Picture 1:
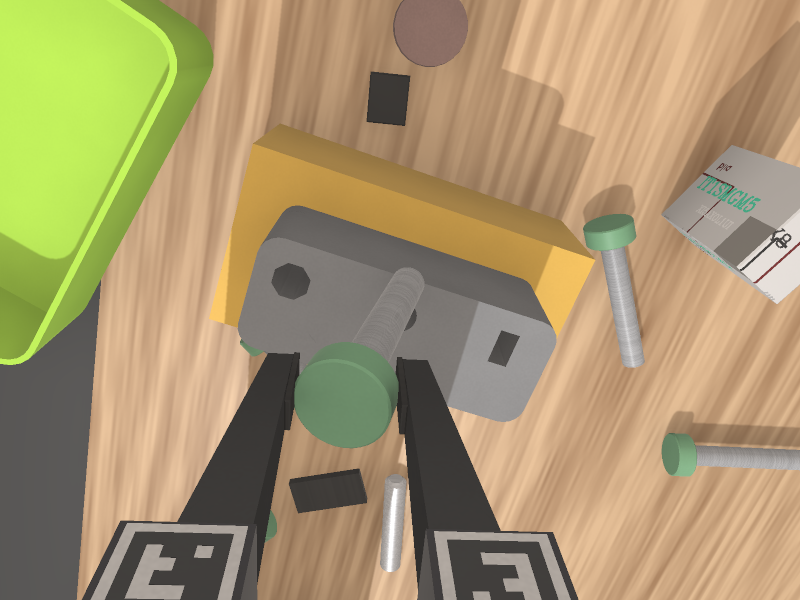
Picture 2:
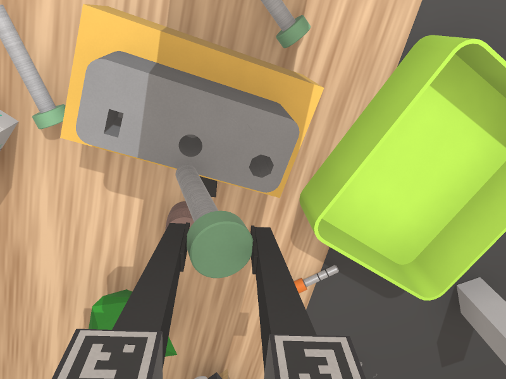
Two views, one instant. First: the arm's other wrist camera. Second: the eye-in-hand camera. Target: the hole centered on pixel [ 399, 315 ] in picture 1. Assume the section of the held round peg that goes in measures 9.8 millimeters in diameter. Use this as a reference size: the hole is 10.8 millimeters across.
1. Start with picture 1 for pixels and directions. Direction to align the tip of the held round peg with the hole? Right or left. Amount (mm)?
left, 2.8 mm

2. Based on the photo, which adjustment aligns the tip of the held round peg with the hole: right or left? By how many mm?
left, 2.8 mm

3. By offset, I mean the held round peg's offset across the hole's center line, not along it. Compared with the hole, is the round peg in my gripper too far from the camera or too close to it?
It's too close to the camera.

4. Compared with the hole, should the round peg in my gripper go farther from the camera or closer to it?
It should go farther from the camera.

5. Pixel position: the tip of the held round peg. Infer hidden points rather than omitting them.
(408, 282)

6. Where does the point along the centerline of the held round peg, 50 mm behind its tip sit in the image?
(365, 361)

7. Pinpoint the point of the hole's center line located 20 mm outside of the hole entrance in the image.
(399, 345)

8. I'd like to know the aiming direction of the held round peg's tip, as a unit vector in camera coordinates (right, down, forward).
[0.22, -0.38, 0.90]

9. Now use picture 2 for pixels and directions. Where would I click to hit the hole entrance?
(190, 145)

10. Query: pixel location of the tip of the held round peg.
(186, 173)

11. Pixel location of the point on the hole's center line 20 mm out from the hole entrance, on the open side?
(188, 160)

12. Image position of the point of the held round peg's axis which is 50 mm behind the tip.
(209, 223)

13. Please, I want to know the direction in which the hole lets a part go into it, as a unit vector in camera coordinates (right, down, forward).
[-0.10, -0.40, 0.91]

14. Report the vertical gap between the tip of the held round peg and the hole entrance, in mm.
3.7 mm

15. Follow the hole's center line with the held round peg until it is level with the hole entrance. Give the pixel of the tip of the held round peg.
(186, 171)

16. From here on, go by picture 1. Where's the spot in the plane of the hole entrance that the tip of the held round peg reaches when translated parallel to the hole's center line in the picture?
(408, 278)

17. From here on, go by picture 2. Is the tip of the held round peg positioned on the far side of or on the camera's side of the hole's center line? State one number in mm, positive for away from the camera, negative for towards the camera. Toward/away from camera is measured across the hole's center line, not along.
12.6

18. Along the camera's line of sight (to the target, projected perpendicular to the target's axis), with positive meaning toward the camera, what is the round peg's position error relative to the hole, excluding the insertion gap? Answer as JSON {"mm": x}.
{"mm": -12.6}

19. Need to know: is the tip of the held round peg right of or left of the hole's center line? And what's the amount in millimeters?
left, 0.5 mm

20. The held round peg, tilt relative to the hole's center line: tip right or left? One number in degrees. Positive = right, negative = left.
-12

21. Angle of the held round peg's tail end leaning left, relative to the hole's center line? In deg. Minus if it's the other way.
-12
